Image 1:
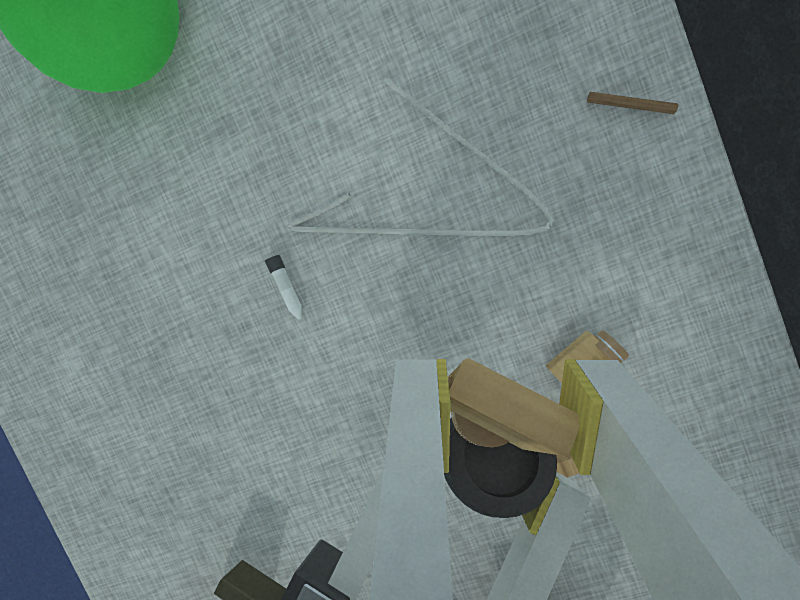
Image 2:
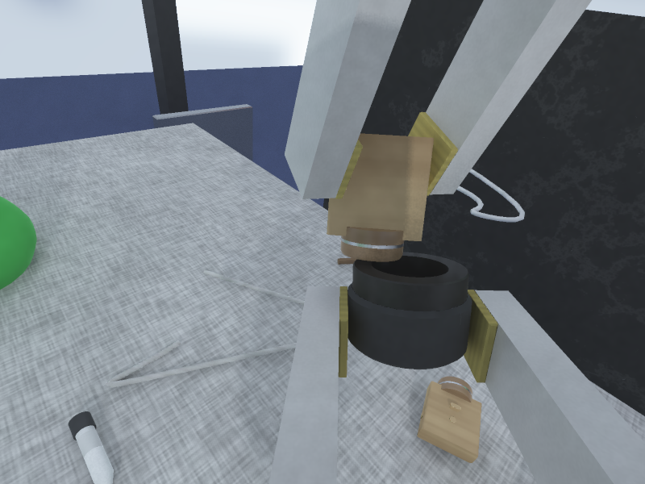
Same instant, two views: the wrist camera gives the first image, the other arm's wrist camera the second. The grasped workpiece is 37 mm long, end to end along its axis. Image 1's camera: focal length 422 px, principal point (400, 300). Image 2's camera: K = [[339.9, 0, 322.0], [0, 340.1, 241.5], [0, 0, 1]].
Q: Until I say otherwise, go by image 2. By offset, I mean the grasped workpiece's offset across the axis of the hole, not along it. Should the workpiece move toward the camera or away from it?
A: toward
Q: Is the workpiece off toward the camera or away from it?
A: away
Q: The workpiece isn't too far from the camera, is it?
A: Yes, it is.
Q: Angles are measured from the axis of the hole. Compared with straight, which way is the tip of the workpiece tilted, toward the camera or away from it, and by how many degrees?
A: Toward the camera, 2°
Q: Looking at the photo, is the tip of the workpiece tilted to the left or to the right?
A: To the left.
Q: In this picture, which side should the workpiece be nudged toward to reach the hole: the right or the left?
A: It should be nudged toward the right.
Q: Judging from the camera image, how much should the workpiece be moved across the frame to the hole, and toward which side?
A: 11.9 mm toward the right
